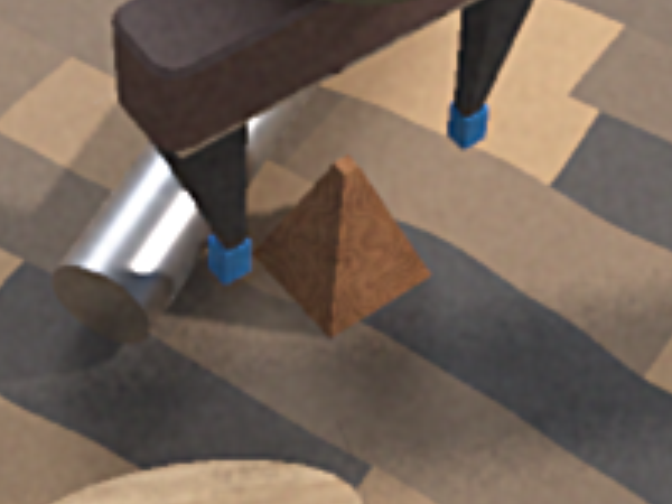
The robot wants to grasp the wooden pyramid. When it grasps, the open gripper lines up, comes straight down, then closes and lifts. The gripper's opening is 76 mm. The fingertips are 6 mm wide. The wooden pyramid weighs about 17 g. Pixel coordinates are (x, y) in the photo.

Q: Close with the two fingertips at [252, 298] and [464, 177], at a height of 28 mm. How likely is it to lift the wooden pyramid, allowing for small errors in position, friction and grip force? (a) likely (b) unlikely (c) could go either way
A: c
